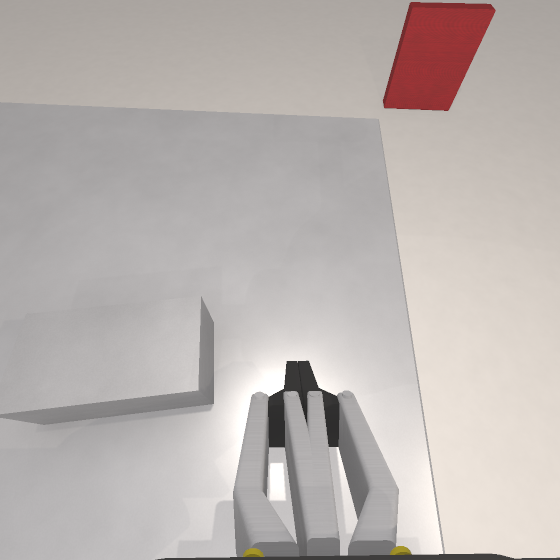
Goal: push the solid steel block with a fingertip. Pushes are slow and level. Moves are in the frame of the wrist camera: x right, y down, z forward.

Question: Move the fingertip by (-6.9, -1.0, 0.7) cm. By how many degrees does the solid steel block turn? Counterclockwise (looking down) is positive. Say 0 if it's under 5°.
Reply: 0
